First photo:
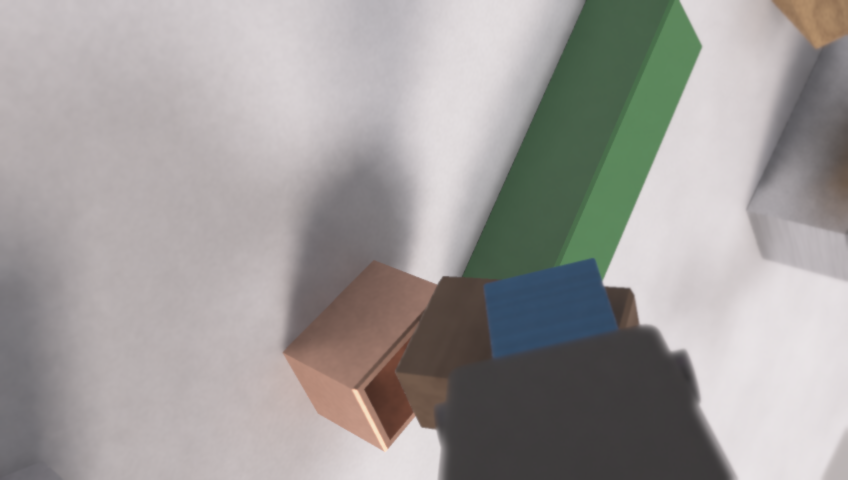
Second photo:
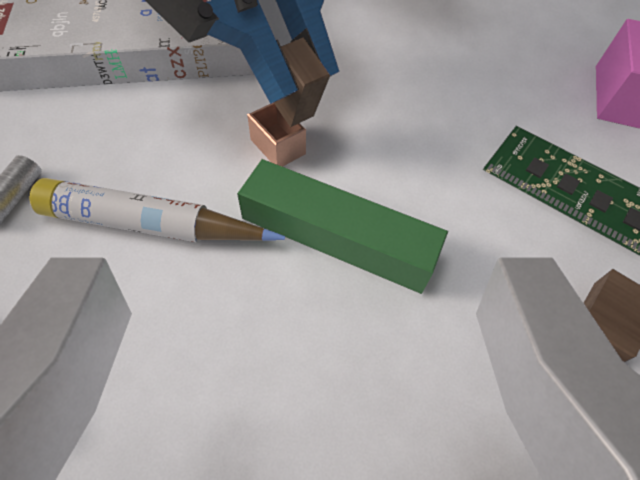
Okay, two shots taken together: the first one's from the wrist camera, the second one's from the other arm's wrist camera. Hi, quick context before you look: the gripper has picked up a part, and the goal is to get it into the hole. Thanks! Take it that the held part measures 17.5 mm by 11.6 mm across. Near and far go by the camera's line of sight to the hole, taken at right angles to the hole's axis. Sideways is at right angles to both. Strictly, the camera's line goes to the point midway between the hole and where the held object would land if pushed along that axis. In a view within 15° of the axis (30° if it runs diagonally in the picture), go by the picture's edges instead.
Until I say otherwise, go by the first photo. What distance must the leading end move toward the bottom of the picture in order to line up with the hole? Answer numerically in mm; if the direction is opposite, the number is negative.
3.3
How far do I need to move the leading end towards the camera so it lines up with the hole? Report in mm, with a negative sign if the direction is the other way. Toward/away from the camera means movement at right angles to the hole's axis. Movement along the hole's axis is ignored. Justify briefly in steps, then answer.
The first photo: leading end at [428, 349], hole at [416, 370]
The second photo: leading end at [290, 105], hole at [276, 121]
Let g be the gap along the axis, d the offset away from the first photo's camera, and s the offset downward in the first photo
s ≈ -3.3 mm
In the first photo it looks 0.3 mm out along the axis: 0.82 g + 0.57 d + 0.01 s = 0.3
In the second photo it looks 5.9 mm out along the axis: 0.72 g - 0.59 d + 0.35 s = 5.9
Solving: g = 4.7 mm, d = -6.2 mm
So: -6.2
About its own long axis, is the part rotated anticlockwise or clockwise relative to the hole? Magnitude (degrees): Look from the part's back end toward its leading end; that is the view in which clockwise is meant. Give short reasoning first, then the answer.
Across its leading end, its midline runs from [406, 396] to [448, 307]
Matched to the hole, that would run from [406, 397] to [447, 306]
So it's rolled about 1° clockwise
So: Clockwise, 1°
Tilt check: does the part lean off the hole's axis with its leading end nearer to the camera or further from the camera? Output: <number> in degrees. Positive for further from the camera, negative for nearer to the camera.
-8
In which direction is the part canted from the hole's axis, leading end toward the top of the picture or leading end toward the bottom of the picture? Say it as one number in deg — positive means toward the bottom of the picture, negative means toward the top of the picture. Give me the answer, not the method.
16
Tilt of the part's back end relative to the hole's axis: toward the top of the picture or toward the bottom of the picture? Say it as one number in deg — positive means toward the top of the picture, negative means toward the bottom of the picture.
16
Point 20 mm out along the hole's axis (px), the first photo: [528, 423]
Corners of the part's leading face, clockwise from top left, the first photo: [438, 281], [457, 331], [417, 420], [394, 371]
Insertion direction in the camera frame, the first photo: [-0.75, -0.26, 0.61]
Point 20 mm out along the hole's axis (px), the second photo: [274, 80]
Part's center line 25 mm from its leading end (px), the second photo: [302, 65]
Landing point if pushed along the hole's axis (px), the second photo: [290, 114]
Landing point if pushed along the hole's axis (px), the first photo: [403, 338]
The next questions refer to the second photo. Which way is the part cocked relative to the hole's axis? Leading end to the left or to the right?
Left
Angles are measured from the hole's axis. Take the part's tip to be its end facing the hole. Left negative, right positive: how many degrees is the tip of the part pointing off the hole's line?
-10°
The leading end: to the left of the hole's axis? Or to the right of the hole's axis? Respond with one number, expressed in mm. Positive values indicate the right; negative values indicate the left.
5.9
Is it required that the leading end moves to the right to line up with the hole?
No
